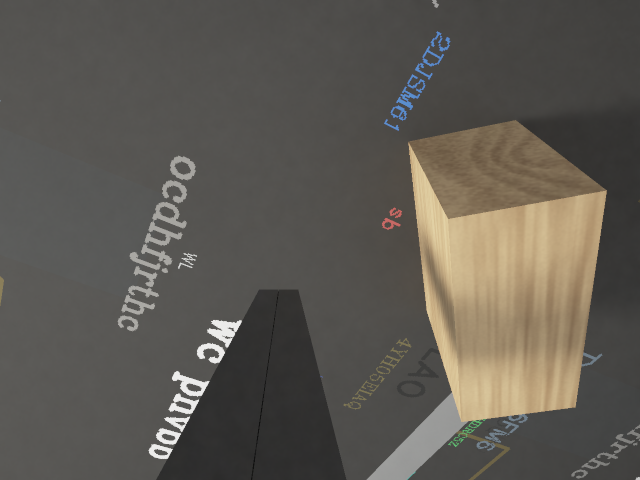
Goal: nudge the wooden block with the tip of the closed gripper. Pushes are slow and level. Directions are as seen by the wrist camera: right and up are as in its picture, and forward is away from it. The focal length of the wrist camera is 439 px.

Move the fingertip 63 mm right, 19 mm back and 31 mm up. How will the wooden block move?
It slides, and turns clockwise by about 45° (seen from above).
